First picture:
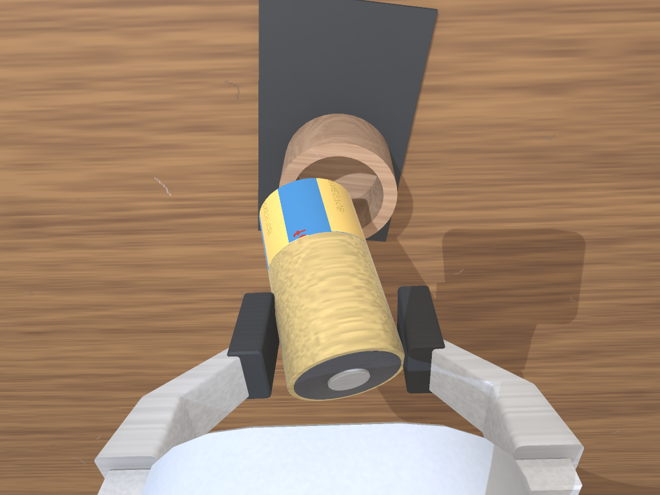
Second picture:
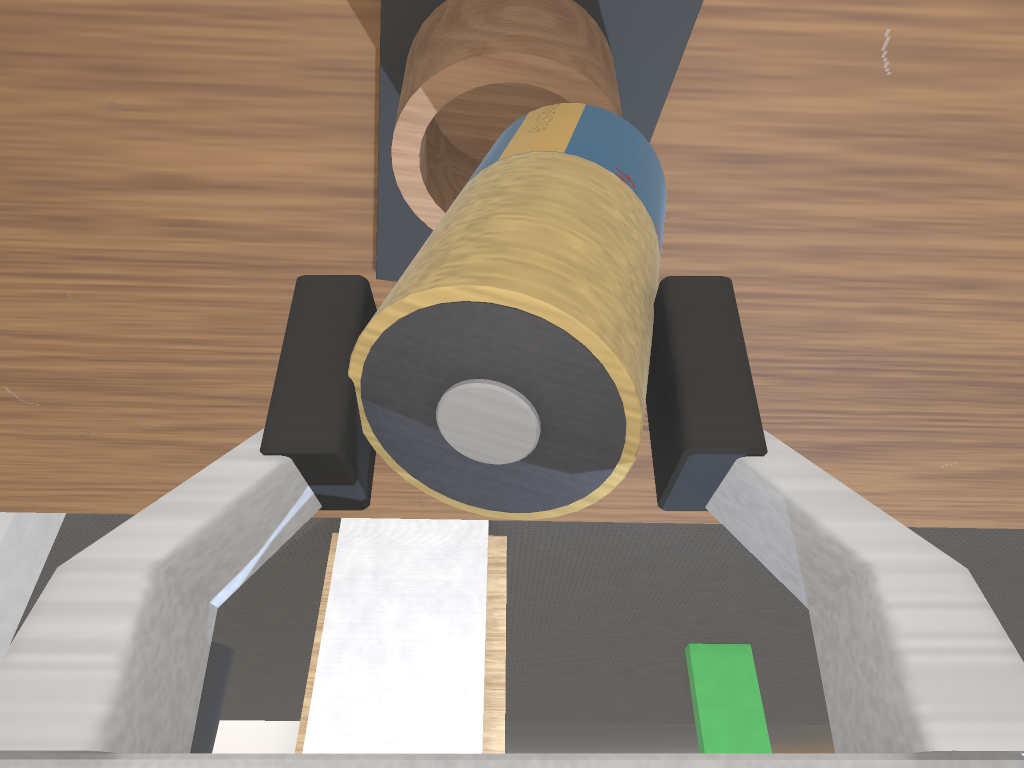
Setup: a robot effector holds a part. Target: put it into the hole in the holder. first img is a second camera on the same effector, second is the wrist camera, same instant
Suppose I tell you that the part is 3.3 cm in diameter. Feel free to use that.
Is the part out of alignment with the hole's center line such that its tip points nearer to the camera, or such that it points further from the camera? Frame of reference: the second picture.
further

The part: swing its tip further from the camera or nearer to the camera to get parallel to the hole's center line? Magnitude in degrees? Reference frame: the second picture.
nearer, 16 deg

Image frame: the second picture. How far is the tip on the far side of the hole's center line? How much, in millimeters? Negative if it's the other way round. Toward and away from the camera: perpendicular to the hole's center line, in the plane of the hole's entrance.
0.8

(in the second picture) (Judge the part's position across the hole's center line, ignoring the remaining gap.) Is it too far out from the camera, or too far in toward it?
Too far out from the camera, 0.8 mm.

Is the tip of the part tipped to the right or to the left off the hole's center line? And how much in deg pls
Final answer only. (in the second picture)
right, 11 deg

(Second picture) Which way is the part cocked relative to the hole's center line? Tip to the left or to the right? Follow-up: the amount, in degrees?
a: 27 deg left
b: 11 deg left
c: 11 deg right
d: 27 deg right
c

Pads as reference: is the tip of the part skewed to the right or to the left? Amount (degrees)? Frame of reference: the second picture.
right, 12 deg
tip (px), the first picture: (306, 212)
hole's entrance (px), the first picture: (337, 197)
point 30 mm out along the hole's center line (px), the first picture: (338, 248)
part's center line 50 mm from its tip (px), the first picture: (338, 340)
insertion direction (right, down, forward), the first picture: [0.01, -0.61, 0.79]
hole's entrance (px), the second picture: (509, 167)
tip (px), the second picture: (571, 198)
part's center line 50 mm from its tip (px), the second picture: (511, 361)
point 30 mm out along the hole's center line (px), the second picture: (508, 283)
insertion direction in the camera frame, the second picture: [0.00, -0.80, 0.60]
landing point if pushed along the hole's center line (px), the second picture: (569, 168)
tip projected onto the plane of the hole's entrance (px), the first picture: (307, 199)
